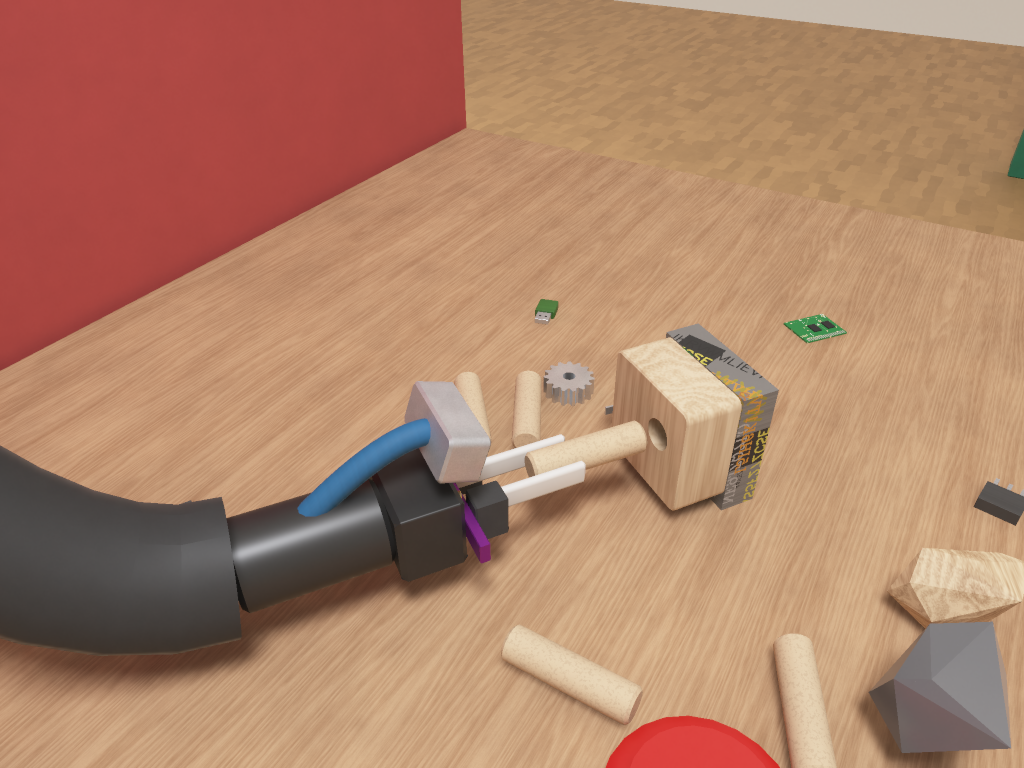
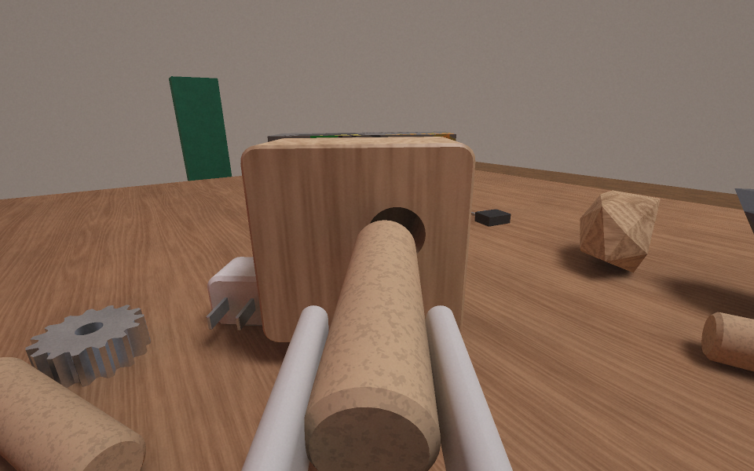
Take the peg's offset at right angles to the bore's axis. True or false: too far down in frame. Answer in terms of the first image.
False
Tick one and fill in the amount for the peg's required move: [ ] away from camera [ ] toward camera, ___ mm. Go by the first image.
Toward camera, 3.5 mm
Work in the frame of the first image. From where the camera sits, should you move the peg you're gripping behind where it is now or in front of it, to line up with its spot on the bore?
In front
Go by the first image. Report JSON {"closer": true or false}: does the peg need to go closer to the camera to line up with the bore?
{"closer": true}
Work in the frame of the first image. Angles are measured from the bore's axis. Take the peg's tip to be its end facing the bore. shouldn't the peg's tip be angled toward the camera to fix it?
no
